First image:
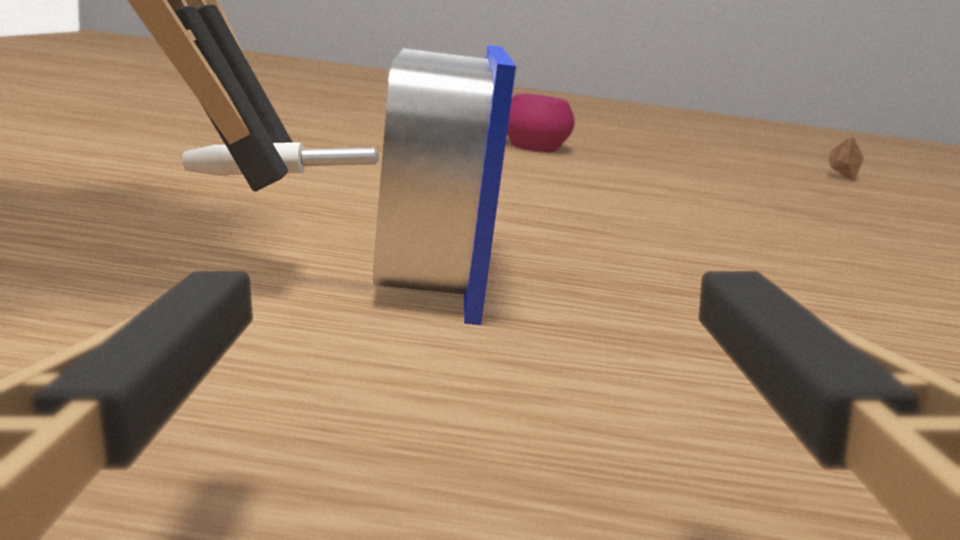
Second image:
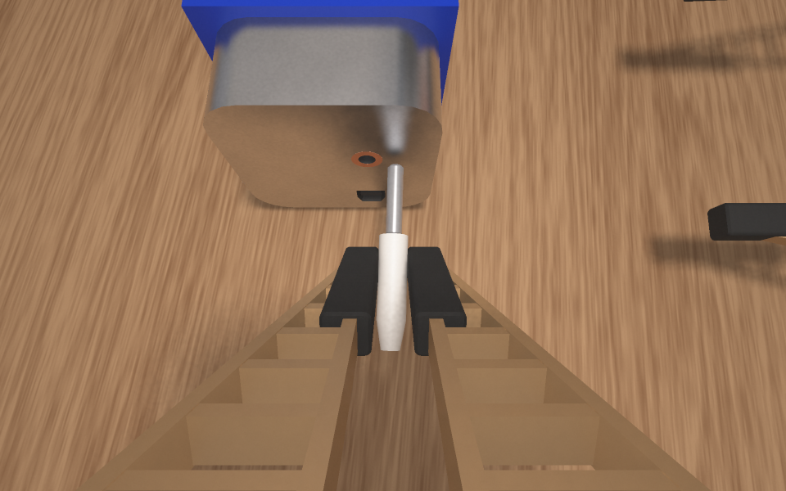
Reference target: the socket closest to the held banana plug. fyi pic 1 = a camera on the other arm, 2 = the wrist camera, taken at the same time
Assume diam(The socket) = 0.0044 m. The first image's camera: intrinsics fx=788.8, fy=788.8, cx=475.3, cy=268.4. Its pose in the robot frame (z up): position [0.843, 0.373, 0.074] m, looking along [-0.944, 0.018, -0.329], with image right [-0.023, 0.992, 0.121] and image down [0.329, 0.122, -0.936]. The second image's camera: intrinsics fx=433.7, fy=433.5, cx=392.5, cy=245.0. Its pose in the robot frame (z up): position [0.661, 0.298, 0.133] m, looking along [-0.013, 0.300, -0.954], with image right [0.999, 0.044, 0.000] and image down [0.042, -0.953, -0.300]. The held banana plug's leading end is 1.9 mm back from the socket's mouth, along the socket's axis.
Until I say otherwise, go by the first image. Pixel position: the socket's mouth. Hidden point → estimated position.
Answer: (388,151)

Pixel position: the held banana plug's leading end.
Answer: (377,156)

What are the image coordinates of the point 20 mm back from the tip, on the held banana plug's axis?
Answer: (293,158)

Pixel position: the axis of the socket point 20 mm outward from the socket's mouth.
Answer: (305,142)

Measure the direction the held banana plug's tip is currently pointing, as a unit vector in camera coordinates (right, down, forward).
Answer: [1.00, -0.02, -0.02]

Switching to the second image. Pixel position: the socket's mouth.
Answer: (366,159)

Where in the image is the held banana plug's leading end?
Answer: (395,165)

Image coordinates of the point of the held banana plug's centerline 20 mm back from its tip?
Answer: (393,243)

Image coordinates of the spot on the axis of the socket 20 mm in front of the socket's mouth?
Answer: (365,233)

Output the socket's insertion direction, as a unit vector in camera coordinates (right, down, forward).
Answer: [0.00, -0.95, 0.30]

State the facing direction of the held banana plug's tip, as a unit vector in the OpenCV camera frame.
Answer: [0.03, -0.99, 0.15]

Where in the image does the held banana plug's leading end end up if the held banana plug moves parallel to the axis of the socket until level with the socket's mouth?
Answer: (395,159)

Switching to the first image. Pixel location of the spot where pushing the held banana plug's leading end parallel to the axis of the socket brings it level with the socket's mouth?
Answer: (385,157)

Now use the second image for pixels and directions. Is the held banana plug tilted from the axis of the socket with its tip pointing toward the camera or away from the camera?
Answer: toward

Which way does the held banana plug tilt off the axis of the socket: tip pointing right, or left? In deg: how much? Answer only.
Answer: right, 1 degree
